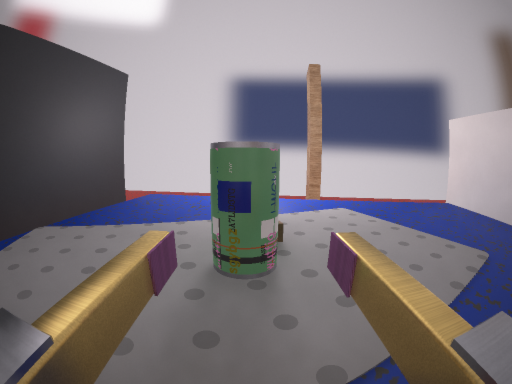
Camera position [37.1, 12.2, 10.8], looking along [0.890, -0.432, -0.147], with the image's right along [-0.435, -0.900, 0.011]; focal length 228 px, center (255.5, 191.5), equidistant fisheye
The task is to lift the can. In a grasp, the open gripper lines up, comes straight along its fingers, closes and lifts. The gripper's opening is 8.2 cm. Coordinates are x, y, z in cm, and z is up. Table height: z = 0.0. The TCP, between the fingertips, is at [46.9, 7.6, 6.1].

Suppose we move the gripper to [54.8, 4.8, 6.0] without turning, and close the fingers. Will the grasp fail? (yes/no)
yes

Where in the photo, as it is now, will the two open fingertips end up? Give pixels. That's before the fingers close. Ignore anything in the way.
[197, 213] and [290, 214]

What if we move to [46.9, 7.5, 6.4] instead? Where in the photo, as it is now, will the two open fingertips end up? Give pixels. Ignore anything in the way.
[177, 243] and [330, 245]

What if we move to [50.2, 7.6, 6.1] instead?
[170, 230] and [294, 233]

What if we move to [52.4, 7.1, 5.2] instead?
[174, 232] and [282, 234]

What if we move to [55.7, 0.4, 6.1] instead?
[239, 206] and [321, 207]

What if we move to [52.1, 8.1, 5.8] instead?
[161, 227] and [272, 230]

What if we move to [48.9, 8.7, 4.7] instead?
[157, 260] and [290, 264]

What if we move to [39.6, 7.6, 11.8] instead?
[202, 108] and [491, 142]

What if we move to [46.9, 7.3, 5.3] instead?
[181, 261] and [330, 262]
